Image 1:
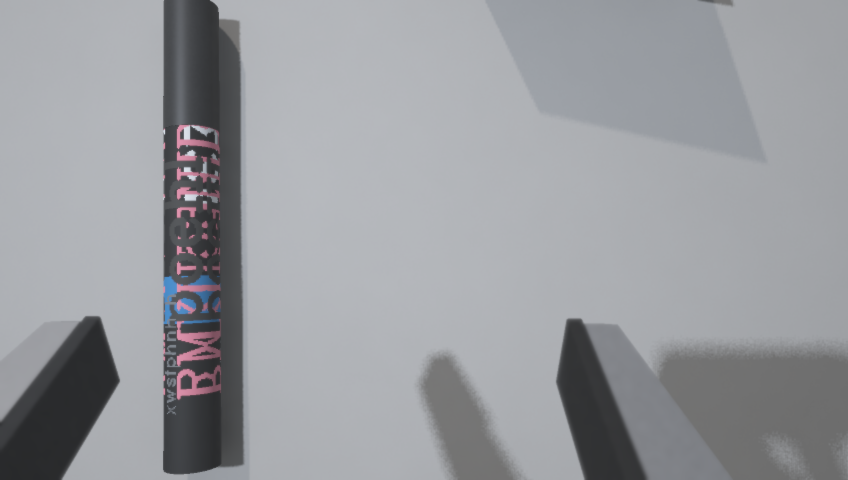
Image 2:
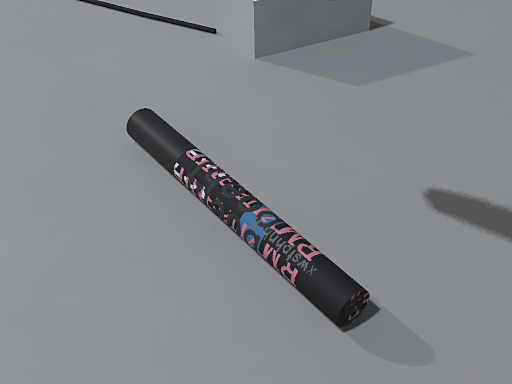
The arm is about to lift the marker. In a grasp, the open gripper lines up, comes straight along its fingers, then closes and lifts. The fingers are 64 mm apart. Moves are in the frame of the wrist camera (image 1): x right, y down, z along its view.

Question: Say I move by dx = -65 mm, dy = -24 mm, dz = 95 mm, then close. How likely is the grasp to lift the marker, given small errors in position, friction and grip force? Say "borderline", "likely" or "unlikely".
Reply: likely

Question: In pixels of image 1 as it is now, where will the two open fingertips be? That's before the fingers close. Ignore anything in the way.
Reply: (59, 211) and (275, 213)
